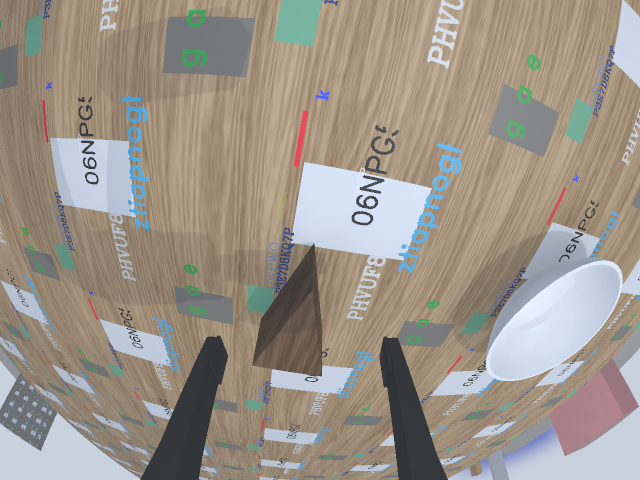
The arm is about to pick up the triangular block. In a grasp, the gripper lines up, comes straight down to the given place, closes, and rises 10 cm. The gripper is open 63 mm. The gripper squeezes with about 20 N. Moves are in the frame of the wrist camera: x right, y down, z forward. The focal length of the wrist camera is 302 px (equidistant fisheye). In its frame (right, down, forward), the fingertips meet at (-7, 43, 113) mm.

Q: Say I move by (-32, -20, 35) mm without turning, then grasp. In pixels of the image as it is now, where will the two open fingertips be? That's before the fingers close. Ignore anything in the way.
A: (187, 282) and (304, 283)

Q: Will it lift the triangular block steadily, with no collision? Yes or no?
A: No
